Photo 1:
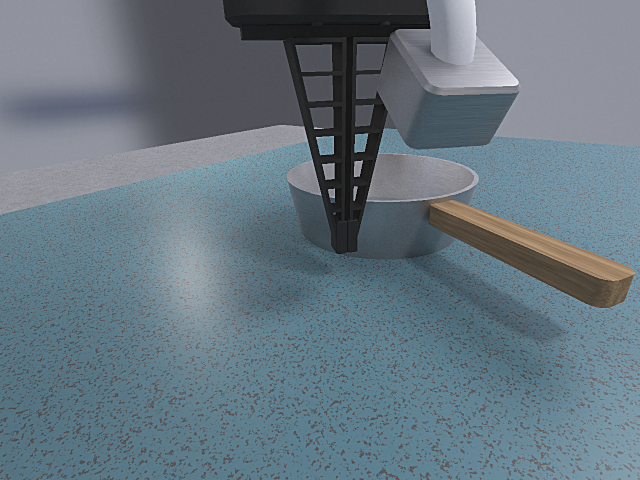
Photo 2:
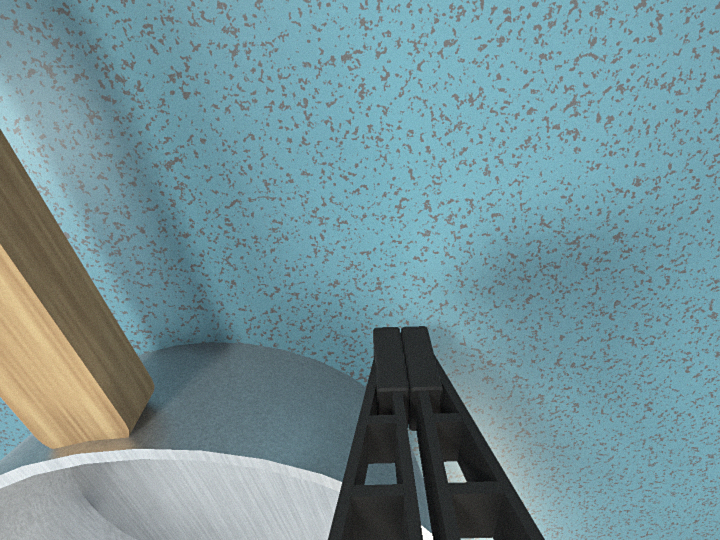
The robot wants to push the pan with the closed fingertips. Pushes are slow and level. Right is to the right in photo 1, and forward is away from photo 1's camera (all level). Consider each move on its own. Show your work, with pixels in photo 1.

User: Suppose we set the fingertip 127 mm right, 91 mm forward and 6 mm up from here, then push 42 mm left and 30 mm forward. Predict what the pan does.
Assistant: Center of mass: [382, 209]
Path: [486, 192] to [428, 184]
Looking along the push, its line passes 50 mm right of the center of mass.
Pushing on the right turns it counterclockwise.
Answer: It slides, and turns counterclockwise by about 20° (seen from above).

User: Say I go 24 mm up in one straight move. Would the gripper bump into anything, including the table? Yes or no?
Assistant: Path of the gripper's tip: [344, 248] to [344, 214]
Height above the table: 24 mm to 47 mm
Nothing is in the way.
Answer: No

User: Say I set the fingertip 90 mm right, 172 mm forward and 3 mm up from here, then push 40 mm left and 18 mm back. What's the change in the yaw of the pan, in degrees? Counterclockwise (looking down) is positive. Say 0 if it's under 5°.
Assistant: Center of mass: [382, 209]
Path: [418, 173] to [384, 178]
Looking along the push, its line passes 52 mm right of the center of mass.
Pushing on the right turns it counterclockwise.
Answer: 17

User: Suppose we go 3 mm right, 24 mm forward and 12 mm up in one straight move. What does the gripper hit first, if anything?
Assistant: Path of the gripper's tip: [344, 248] to [345, 217]
Height above the table: 24 mm to 36 mm
After 19 mm, a finger hits the pan at [354, 200].
Answer: The pan

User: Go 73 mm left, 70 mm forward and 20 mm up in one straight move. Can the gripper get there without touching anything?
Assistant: Path of the gripper's tip: [344, 248] to [247, 190]
Height above the table: 24 mm to 43 mm
Nothing is in the way.
Answer: Yes
